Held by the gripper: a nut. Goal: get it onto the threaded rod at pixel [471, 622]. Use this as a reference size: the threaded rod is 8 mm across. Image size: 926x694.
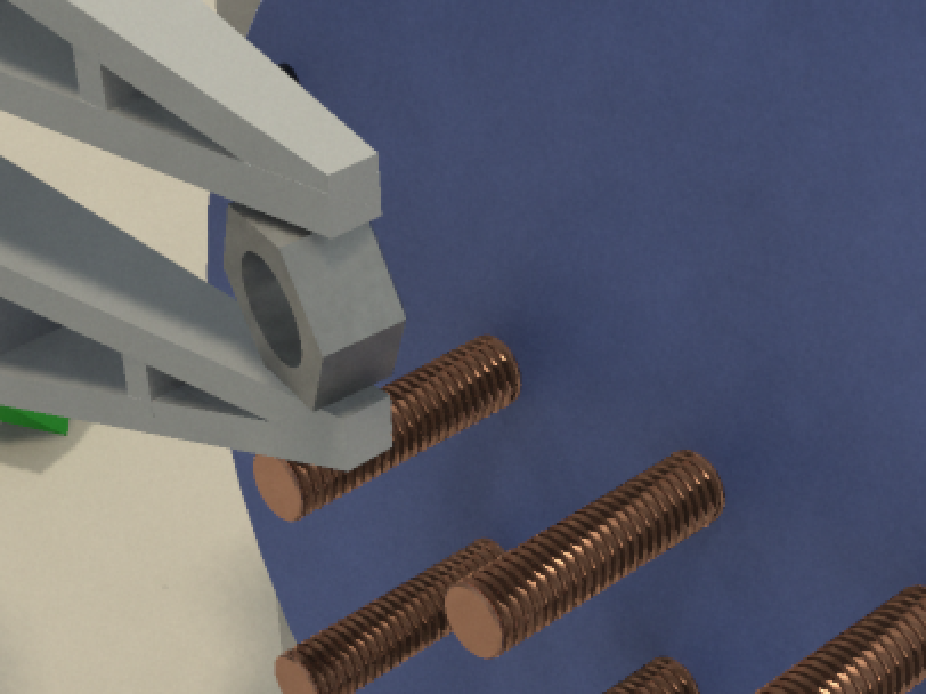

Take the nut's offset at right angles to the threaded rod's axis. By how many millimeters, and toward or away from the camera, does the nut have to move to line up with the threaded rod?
32.8 mm away from the camera.

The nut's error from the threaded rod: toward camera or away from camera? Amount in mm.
Toward camera, 32.8 mm.

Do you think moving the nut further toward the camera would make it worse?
Yes

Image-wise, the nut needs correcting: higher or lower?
Lower

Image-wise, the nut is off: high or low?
High

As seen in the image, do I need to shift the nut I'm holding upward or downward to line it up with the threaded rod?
downward

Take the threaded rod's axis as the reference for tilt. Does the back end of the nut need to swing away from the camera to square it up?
No

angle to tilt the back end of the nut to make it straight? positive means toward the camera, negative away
+12°

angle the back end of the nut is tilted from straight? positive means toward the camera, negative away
-12°

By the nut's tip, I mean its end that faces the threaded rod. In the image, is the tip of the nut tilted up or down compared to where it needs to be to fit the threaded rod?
down
